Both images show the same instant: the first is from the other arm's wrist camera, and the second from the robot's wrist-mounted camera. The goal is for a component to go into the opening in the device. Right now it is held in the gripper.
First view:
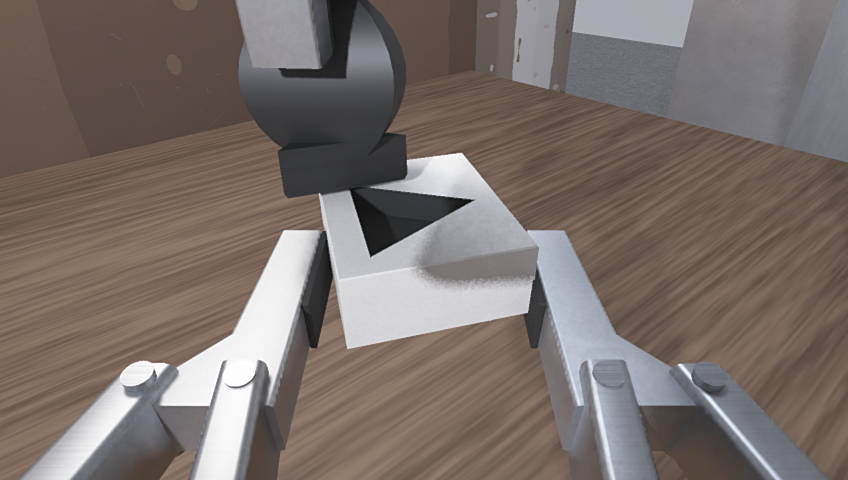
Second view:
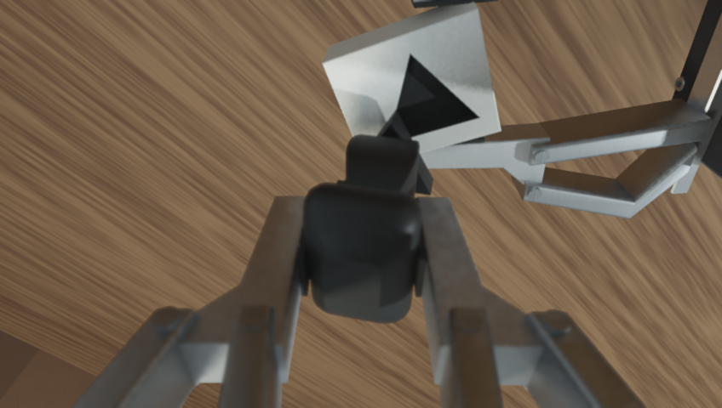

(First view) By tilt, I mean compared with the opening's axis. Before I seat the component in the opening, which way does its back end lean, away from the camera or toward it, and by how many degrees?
Away from the camera, by 10 degrees.
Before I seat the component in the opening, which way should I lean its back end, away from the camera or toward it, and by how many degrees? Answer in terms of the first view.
Toward the camera, by 10 degrees.
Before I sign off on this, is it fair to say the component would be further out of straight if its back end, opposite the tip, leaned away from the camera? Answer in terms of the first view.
Yes
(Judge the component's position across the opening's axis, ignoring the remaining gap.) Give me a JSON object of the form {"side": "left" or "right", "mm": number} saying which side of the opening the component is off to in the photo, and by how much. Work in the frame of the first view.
{"side": "left", "mm": 11.8}
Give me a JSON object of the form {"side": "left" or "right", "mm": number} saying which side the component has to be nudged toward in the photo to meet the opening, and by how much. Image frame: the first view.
{"side": "right", "mm": 11.8}
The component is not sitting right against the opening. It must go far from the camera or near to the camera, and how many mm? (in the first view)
Near to the camera, by 11.5 mm.
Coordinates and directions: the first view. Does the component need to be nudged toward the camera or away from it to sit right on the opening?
Toward it
